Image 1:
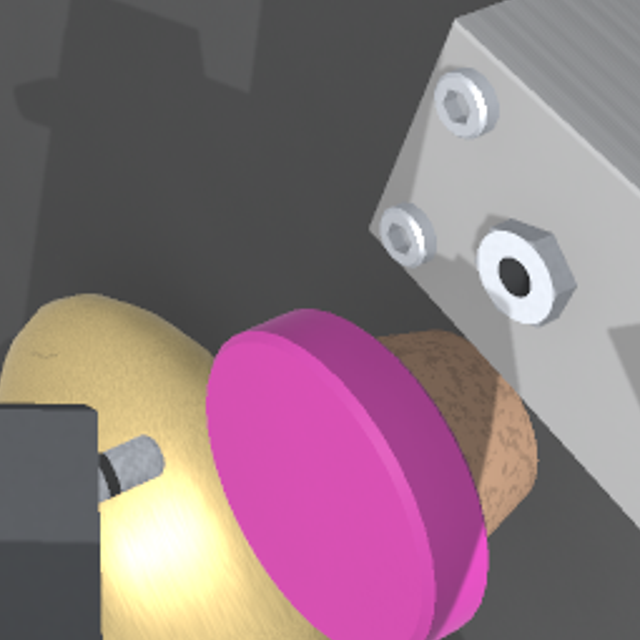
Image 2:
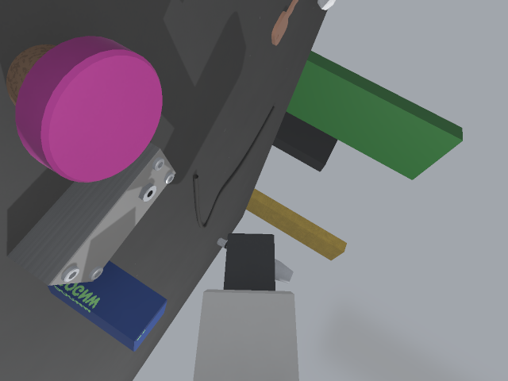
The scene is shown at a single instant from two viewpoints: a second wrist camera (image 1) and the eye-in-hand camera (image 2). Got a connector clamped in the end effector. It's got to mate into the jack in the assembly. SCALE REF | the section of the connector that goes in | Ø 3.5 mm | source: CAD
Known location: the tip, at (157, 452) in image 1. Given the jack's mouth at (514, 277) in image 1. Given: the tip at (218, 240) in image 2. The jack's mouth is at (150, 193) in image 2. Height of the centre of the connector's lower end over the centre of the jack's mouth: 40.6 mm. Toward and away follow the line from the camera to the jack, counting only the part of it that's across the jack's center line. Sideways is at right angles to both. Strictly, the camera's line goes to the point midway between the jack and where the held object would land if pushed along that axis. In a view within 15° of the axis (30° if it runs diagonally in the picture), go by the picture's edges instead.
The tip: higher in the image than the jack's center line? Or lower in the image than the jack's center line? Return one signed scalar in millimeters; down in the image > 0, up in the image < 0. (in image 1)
0.9
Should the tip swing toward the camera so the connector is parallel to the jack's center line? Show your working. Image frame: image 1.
If it were straight, the connector would be seen about 66° from end-on
It's seen about 76° from end-on
Its rear end leans 76 - 66 = 10° away from the camera, so its tip points toward the camera
Final answer: No
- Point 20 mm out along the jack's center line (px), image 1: (343, 355)
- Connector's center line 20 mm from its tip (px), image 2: (256, 259)
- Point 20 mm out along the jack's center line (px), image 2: (183, 214)
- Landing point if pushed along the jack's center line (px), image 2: (148, 197)
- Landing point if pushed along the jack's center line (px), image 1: (531, 280)
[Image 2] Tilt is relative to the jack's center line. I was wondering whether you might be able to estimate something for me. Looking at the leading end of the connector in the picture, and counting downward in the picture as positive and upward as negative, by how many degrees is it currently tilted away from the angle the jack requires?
+5°
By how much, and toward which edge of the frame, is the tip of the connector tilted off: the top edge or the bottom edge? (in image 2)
5° toward the bottom edge
